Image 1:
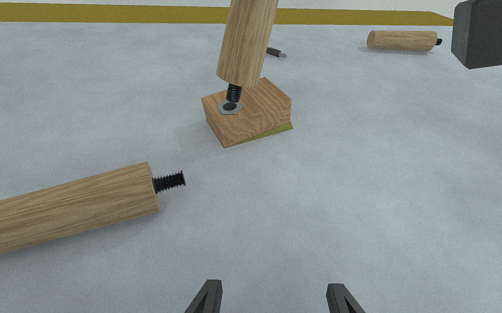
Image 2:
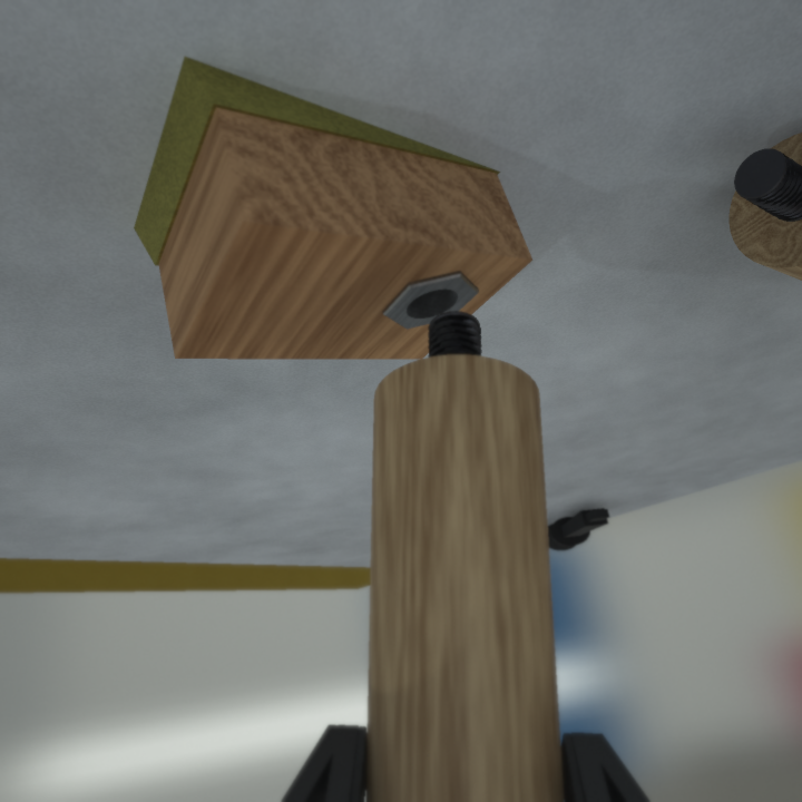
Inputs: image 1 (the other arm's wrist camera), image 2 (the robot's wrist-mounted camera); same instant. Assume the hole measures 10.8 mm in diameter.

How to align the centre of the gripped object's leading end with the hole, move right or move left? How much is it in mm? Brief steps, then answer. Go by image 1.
Tip at (232, 99), hole at (229, 106)
Gap along the axis ≈ 8.1 mm
Pushed straight in, it lands at (233, 109)
Its miss has a component of 3.5 px right
Scale that way ≈ 1.36 px/mm
Offset = 3.5 / 1.36 = 2.6 mm
So: left, 2.6 mm
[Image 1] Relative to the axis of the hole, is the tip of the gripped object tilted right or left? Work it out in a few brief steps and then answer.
Tip at (232, 99)
50 mm back along its center line: (250, 22)
If it were straight, that would be at (221, 22)
The difference has a component of 29.7 px right
At about 1.76 px/mm, that's 29.7 / 1.76 = 16.9 mm
Its rear end leans asin(16.9 / 50) = 20° that way, so its tip points left
So: left
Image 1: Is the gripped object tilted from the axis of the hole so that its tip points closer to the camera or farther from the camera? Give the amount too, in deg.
closer, 7°
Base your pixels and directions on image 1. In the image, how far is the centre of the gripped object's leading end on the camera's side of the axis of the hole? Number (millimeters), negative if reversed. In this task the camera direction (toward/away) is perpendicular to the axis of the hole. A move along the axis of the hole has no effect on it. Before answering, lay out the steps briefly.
Image 1: tip at (232, 99), hole at (229, 106)
Image 2: tip at (454, 326), hole at (432, 304)
Let g be the gap along the axis, d the offset away from image 1's camera, and s the offset to the right in image 1
s ≈ 2.6 mm
In image 1 it looks 4.2 mm out along the axis: 0.82 g + 0.57 d = 4.2
In image 2 it looks 2.6 mm across the axis (right is positive): -0.89 d - 0.46 s = 2.6
Solving: g = 8.1 mm, d = -4.3 mm
So: +4.3
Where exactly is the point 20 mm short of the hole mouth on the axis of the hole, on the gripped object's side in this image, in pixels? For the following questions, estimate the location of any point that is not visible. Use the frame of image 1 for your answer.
(225, 82)
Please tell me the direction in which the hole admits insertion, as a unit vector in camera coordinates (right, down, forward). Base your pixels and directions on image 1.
[0.07, 0.68, 0.73]
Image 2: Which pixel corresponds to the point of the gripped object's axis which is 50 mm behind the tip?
(459, 596)
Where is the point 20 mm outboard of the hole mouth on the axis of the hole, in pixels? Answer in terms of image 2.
(462, 394)
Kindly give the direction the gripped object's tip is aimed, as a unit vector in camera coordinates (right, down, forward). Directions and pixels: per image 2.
[0.03, -0.85, 0.52]
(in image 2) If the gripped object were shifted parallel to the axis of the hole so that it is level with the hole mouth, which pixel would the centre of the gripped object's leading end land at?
(441, 290)
